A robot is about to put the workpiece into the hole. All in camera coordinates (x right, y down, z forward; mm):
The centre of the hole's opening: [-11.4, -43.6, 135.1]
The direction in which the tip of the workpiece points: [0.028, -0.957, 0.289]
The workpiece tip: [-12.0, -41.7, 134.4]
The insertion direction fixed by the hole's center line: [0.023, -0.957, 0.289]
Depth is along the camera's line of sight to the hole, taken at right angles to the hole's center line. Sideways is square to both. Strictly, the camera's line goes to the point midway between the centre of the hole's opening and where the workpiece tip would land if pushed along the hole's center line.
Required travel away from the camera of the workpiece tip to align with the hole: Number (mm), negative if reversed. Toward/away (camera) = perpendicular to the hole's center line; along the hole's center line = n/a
0.1

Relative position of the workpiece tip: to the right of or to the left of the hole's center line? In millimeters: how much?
left, 0.6 mm

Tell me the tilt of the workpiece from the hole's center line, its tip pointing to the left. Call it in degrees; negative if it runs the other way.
0
